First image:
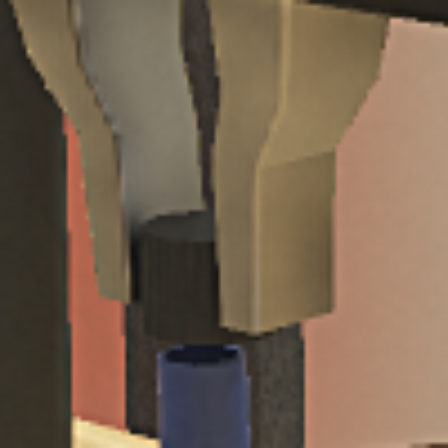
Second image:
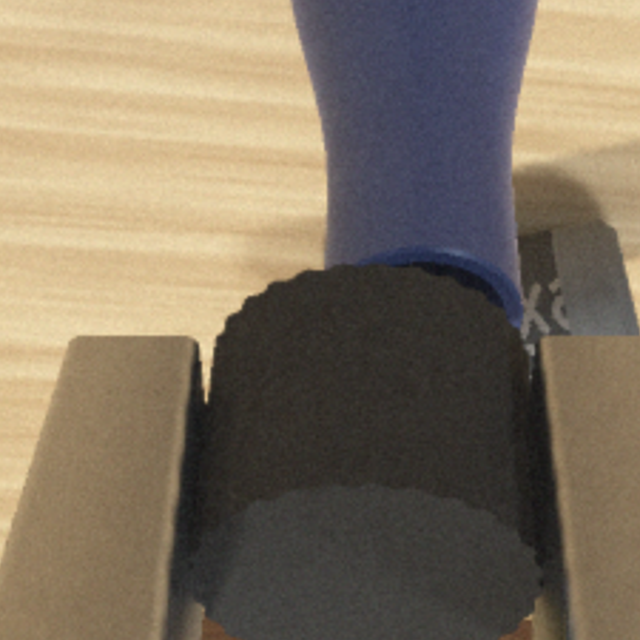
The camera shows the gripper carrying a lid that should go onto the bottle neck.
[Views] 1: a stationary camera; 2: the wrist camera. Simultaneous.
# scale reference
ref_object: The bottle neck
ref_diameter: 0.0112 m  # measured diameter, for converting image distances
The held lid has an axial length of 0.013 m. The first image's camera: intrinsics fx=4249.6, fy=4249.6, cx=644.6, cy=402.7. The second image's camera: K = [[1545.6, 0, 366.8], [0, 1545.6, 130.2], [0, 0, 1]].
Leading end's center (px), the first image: (211, 327)
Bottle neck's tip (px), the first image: (201, 354)
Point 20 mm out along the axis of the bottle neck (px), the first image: (193, 196)
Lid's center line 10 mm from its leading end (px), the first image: (210, 248)
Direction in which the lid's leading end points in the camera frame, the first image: [-0.01, 0.96, 0.27]
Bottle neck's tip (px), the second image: (422, 318)
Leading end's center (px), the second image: (370, 367)
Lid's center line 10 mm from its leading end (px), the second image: (366, 531)
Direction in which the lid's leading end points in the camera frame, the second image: [0.02, -0.69, 0.73]
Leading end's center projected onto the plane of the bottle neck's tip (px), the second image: (370, 311)
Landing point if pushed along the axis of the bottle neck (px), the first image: (213, 358)
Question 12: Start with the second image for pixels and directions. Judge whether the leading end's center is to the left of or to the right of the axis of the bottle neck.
Left
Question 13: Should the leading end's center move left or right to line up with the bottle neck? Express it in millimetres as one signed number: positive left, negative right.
-2.9
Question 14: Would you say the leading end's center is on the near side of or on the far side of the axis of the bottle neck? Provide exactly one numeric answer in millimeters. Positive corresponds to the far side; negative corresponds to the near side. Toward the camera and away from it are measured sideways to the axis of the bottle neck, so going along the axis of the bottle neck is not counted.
-0.6
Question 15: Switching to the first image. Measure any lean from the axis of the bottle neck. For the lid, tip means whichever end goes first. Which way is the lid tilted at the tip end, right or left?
Left
